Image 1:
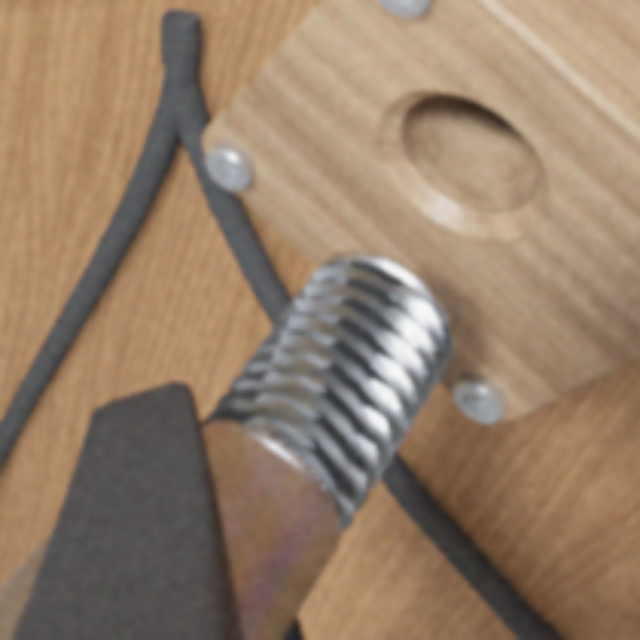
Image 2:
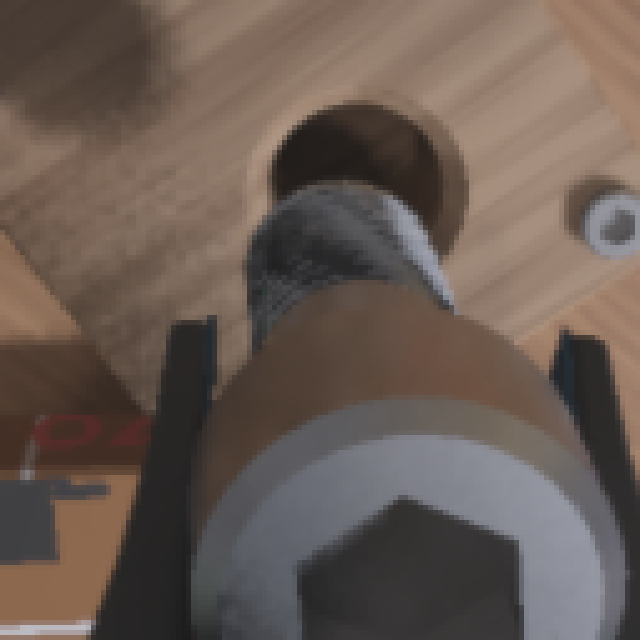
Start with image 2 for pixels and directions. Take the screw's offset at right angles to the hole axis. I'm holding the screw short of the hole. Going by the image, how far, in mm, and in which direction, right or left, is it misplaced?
2.2 mm, left
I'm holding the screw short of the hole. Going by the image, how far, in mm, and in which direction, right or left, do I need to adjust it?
2.2 mm, right
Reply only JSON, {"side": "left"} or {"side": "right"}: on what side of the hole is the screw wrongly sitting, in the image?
{"side": "left"}
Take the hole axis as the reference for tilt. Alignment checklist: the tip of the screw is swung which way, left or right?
left
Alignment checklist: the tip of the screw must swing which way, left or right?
right
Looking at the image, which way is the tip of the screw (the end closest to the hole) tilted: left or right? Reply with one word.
left
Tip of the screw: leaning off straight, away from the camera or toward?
Toward
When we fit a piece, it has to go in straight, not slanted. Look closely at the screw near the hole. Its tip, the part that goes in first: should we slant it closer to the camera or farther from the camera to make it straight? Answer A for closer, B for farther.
B
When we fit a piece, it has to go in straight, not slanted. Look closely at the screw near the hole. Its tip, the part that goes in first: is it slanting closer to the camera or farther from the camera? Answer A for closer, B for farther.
A
